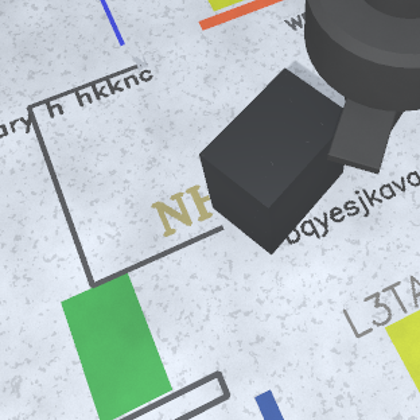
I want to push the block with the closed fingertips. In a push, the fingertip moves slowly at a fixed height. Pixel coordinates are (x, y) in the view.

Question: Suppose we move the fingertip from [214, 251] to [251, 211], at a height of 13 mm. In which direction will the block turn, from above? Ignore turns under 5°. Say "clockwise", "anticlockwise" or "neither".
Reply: neither
